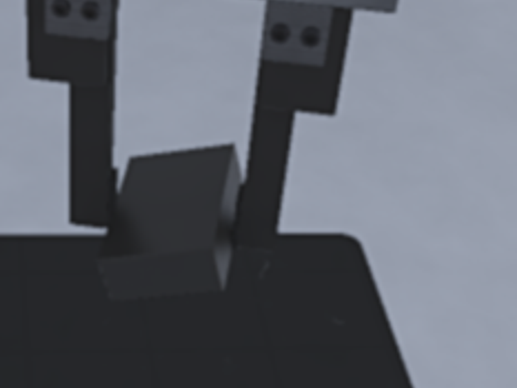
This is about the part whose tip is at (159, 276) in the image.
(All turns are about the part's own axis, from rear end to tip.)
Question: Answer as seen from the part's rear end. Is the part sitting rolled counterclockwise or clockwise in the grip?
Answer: clockwise
